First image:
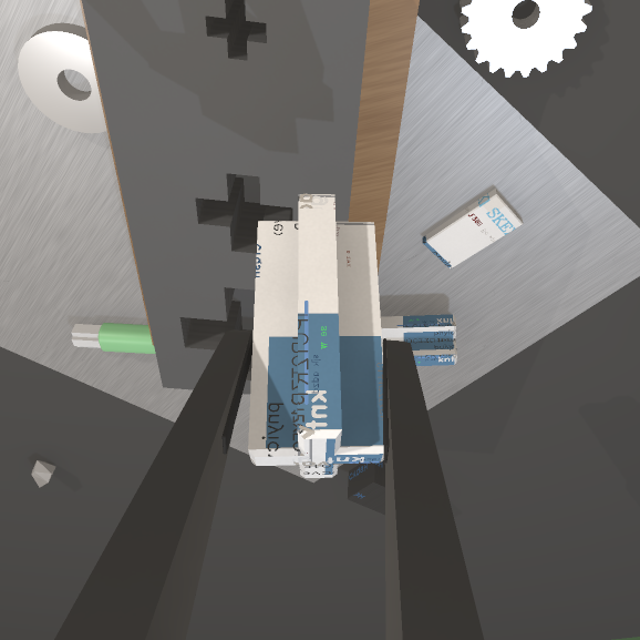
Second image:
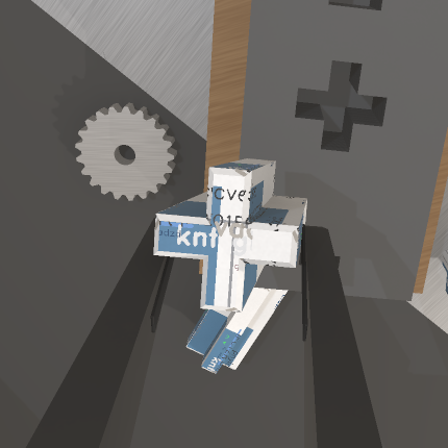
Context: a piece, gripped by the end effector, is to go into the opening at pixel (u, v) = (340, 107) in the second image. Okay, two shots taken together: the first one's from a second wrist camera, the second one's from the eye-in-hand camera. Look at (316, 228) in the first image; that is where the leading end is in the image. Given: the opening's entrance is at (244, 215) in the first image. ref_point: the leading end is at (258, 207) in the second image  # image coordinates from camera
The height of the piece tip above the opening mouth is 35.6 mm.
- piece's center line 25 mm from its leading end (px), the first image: (317, 313)
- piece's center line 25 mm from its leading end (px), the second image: (247, 218)
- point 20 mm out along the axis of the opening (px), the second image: (346, 120)
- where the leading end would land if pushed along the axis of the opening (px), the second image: (262, 171)
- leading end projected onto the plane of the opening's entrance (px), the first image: (326, 153)
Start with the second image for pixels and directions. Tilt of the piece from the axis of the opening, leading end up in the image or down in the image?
down
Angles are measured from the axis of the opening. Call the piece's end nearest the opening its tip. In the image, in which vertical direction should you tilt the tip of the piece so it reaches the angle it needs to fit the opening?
Up
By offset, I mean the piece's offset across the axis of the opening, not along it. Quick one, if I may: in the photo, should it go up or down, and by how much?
Up, 22.6 mm
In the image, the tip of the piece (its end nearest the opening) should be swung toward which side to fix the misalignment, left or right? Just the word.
left
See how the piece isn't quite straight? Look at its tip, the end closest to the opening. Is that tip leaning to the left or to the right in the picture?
Right
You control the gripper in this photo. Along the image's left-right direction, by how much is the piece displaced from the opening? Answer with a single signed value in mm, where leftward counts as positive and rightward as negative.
+27.2 mm
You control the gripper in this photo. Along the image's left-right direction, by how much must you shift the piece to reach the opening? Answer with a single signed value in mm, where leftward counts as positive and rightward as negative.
-27.2 mm
